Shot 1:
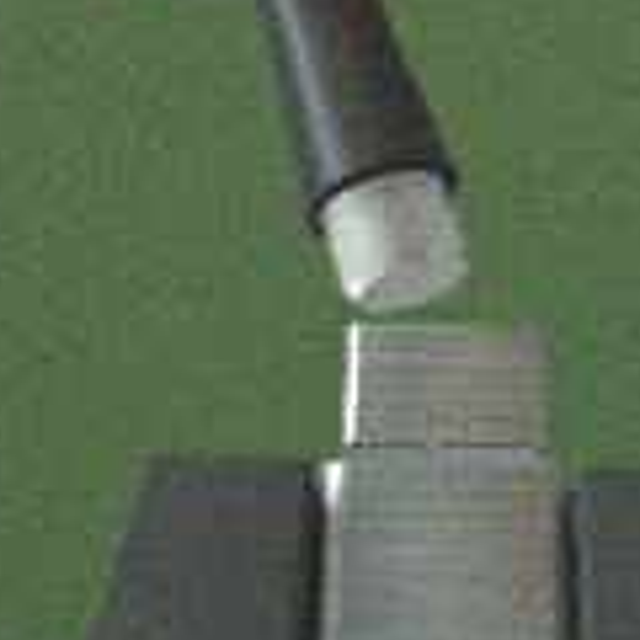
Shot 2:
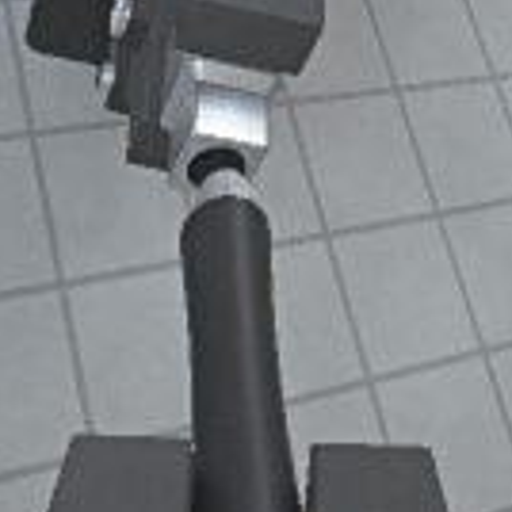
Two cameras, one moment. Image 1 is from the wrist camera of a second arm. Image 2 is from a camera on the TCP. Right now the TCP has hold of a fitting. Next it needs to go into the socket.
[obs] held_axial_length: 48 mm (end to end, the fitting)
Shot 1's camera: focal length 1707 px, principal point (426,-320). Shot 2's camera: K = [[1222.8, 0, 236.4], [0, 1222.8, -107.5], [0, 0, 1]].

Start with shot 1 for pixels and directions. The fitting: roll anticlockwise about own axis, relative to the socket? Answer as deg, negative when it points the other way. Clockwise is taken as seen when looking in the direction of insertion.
1
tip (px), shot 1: (410,285)
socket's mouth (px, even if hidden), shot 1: (445,358)
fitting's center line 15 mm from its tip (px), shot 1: (351,104)
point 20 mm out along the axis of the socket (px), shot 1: (449,97)
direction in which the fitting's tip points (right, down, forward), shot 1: [0.30, 0.63, -0.71]
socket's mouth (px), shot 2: (216,169)
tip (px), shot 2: (221,196)
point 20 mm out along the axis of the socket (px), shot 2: (207,329)
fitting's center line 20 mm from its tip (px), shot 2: (231,327)
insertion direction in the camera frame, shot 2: [0.04, -0.68, 0.73]
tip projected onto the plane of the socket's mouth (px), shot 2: (223,158)
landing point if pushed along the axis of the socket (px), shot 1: (408,359)

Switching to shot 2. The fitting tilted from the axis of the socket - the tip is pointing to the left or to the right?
left

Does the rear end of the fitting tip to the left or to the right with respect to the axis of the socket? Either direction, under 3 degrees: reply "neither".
right
